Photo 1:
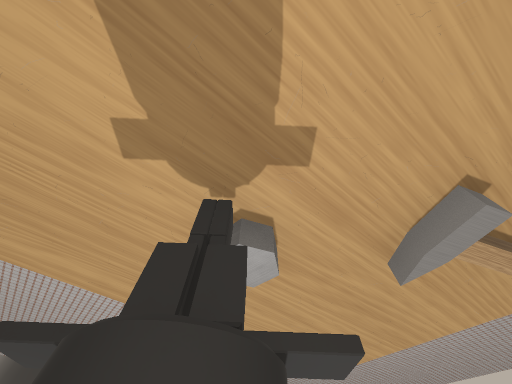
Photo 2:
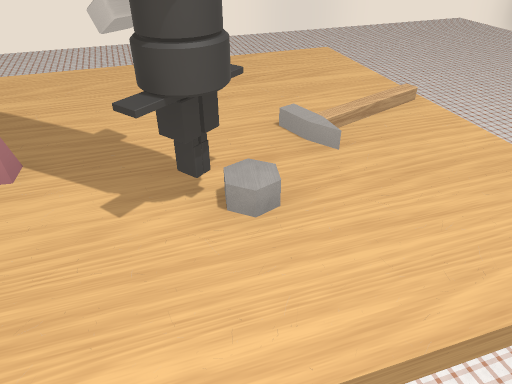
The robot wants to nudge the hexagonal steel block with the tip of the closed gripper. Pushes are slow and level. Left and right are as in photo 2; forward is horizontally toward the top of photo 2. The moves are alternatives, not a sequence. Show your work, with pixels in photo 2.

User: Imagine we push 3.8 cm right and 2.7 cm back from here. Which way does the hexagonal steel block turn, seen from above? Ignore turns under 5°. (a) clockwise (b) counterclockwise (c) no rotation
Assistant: Center of mass: [251, 186]
Path: [194, 170] to [235, 186]
Looking along the push, its line passes 1.9 cm right of the center of mass.
Pushing on the right turns it counterclockwise.
Answer: b

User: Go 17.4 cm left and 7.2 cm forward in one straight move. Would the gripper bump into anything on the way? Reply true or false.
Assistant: Path of the gripper's tip: [194, 170] to [33, 134]
Height above the table: 2.3 cm to 2.3 cm
Nothing is in the way.
Answer: false
